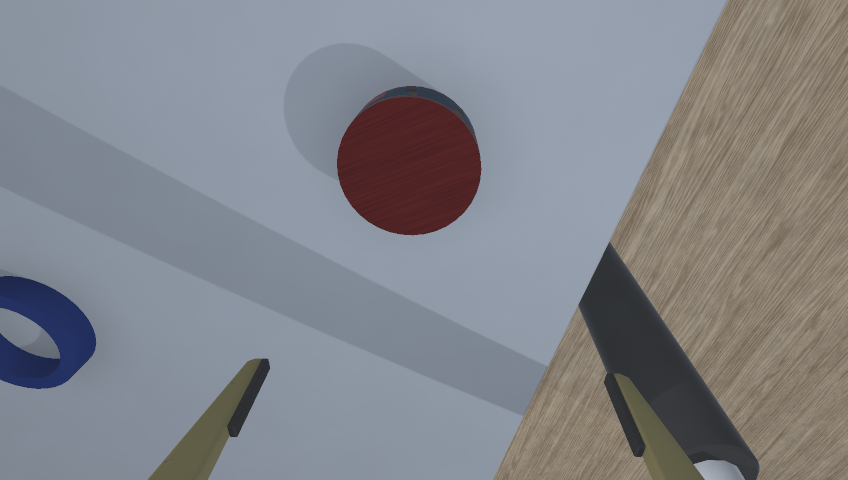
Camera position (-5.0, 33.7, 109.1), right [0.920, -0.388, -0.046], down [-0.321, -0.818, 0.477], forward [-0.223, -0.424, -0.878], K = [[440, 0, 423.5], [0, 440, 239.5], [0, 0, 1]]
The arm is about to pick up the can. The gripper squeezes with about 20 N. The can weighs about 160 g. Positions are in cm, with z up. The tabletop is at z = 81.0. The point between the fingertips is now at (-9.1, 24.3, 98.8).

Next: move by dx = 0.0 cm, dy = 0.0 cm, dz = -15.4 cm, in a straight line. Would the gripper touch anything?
Yes.

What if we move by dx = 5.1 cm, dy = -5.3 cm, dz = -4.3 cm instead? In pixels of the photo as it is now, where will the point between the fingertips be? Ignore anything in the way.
(593, 351)

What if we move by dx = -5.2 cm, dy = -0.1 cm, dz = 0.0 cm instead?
(296, 410)

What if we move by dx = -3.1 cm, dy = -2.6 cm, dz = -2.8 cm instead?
(390, 383)

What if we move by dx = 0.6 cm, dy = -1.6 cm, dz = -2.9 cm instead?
(466, 338)
